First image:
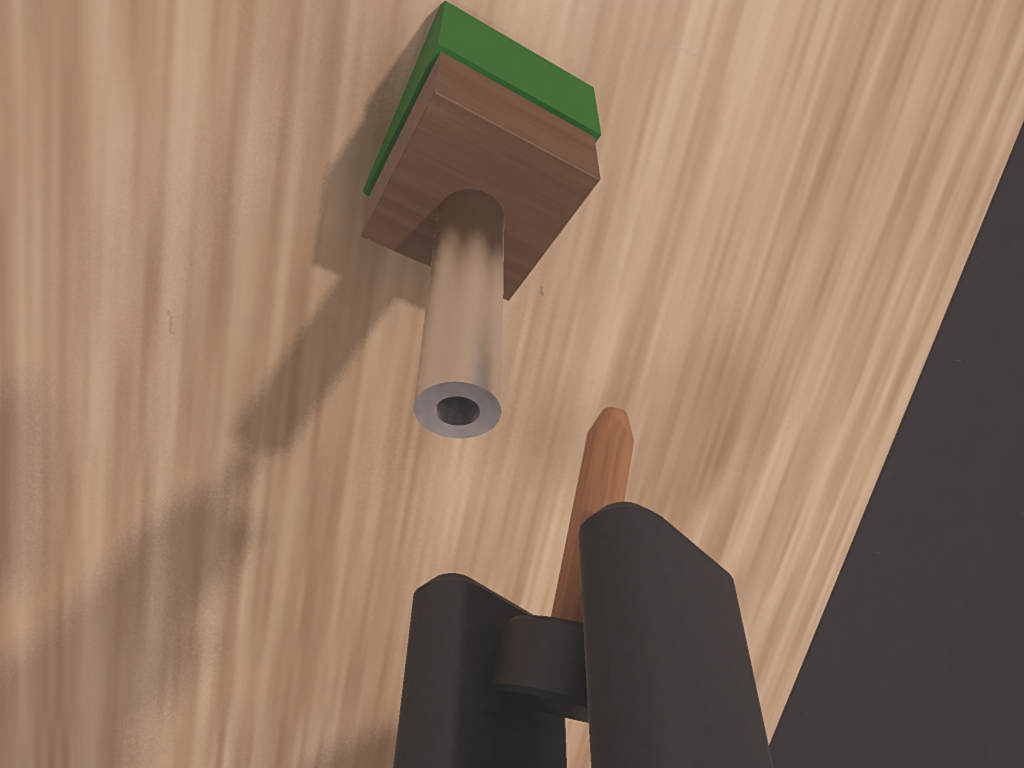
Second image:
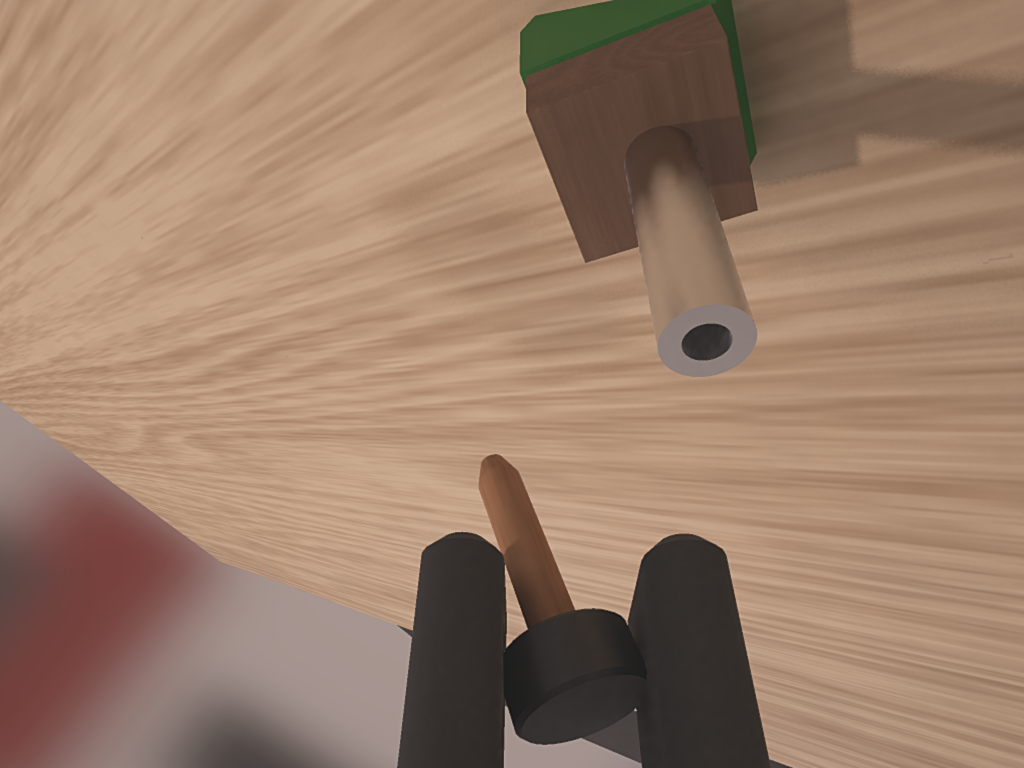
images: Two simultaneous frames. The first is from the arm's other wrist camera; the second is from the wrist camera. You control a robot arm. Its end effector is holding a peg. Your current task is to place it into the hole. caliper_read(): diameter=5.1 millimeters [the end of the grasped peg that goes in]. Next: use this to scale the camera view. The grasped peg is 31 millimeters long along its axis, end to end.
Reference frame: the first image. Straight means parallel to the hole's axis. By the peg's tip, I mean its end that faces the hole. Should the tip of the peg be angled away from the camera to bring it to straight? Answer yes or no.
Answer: yes
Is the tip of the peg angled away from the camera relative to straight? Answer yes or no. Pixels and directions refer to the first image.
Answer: no
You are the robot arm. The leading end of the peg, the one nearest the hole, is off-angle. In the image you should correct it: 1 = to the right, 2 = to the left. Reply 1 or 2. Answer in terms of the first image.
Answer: 2
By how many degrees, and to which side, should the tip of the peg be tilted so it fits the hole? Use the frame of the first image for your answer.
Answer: 13° to the left
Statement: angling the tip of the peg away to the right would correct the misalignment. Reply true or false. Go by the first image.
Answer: false
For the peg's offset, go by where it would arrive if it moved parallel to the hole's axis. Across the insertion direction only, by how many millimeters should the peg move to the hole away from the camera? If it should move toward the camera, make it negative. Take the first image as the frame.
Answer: +20 mm
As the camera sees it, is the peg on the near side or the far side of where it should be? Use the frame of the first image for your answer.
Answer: the near side
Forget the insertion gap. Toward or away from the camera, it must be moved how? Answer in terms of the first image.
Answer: Away from the camera
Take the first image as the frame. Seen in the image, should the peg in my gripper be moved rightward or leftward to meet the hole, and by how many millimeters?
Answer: Leftward, 20 mm
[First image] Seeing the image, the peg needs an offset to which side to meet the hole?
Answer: The left
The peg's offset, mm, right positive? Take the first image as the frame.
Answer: 20 mm
